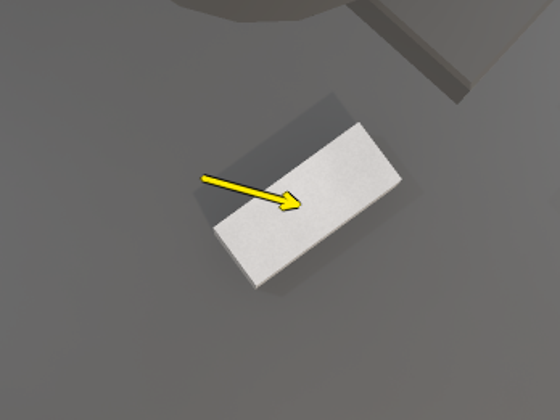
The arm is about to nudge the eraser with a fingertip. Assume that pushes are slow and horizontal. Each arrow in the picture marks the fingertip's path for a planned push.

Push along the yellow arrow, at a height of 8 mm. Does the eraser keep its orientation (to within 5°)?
No.
